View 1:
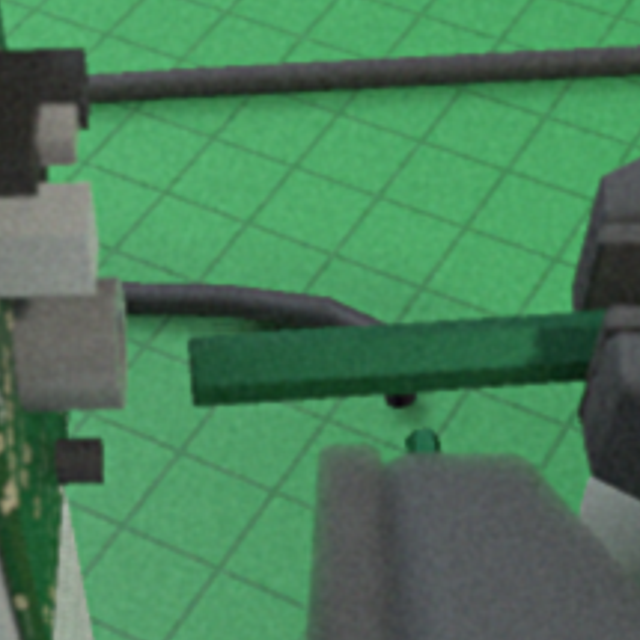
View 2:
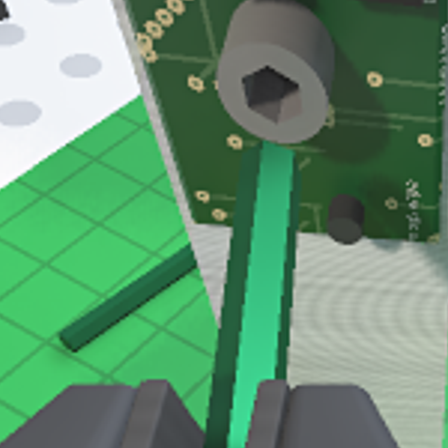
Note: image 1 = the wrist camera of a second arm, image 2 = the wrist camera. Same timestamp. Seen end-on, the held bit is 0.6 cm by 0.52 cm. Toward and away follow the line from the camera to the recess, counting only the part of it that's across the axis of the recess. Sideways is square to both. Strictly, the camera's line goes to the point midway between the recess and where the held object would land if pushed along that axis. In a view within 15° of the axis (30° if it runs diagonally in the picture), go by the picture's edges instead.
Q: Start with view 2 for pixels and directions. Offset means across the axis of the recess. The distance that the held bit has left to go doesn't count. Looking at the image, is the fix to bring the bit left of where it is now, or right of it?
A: The fix is to bring it left.
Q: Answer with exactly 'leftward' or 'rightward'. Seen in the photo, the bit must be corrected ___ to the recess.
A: leftward
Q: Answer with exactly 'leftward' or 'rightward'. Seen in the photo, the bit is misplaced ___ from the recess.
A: rightward
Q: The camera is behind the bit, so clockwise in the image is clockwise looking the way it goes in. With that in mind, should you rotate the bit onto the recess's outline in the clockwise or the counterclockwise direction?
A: Rotate it in the clockwise direction.
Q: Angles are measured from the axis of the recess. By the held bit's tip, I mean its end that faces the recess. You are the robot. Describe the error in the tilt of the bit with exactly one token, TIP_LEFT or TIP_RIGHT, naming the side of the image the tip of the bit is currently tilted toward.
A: TIP_LEFT
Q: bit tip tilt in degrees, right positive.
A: -3
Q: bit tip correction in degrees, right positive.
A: 3
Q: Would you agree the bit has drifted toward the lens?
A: No
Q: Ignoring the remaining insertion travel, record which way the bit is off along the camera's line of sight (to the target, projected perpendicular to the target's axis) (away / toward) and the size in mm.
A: Away, 3 mm
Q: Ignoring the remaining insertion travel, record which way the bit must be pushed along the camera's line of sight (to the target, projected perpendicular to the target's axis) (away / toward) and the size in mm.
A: Toward, 3 mm
